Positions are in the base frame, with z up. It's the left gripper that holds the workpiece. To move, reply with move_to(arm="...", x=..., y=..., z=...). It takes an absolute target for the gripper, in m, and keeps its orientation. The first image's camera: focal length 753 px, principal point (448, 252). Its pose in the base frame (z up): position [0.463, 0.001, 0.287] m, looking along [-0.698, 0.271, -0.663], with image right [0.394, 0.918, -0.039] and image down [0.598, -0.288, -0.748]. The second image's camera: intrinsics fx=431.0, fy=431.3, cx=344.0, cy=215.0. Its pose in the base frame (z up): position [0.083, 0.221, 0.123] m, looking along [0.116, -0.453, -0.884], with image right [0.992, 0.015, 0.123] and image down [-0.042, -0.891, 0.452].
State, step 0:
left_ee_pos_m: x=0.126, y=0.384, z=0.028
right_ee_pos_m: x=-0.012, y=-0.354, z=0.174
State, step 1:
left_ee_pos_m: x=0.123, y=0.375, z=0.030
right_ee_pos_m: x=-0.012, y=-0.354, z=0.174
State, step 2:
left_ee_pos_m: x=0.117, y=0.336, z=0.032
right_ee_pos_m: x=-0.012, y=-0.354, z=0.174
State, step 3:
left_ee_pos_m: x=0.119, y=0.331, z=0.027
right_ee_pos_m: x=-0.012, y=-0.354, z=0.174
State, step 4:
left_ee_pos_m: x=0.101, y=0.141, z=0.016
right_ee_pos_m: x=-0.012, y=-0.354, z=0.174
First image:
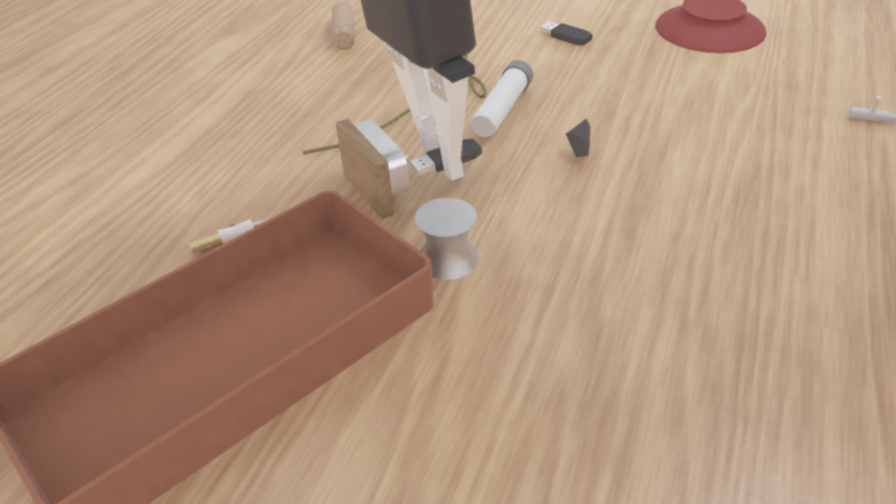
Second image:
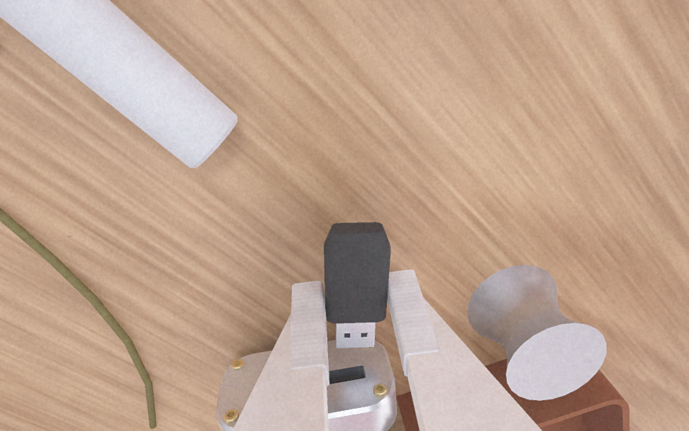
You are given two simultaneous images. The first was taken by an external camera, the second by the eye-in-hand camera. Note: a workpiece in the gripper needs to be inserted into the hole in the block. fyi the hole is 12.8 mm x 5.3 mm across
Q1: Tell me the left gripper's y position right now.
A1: 0.141
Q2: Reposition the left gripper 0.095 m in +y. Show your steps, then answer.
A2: Now at x=0.101, y=0.141, z=0.016
Move by x=0.000, y=0.095, z=0.000
x: 0.101 + 0.000 = 0.101
y: 0.141 + 0.095 = 0.236
z: 0.016 + 0.000 = 0.016
Answer: move_to(arm="left", x=0.101, y=0.236, z=0.016)
